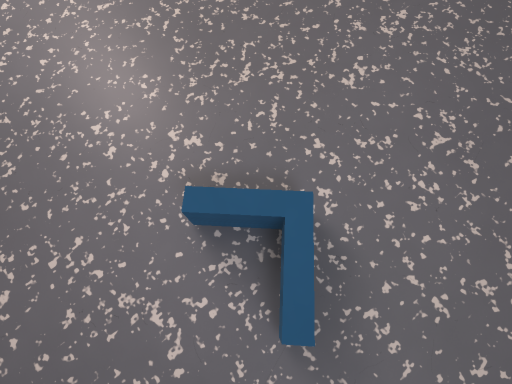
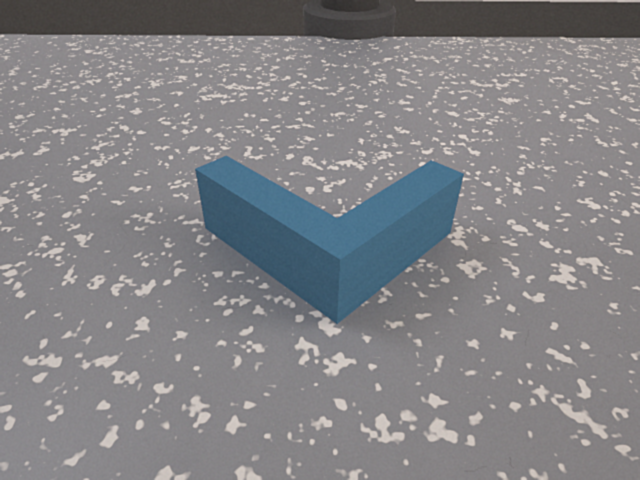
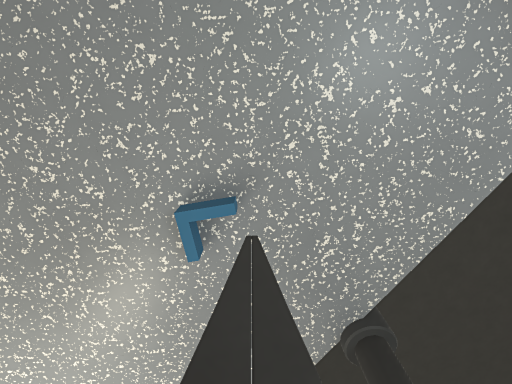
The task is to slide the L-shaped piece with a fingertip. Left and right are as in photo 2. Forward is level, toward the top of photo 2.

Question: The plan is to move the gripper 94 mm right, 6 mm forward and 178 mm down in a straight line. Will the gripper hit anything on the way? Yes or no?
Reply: No
